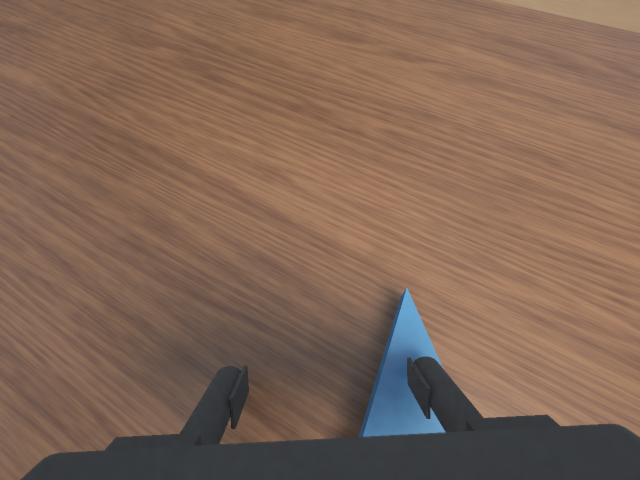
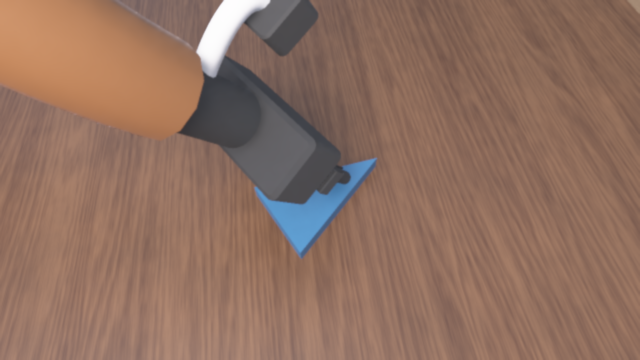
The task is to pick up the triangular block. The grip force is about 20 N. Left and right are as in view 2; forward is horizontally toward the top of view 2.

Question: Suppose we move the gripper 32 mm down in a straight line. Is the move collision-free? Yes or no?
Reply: No
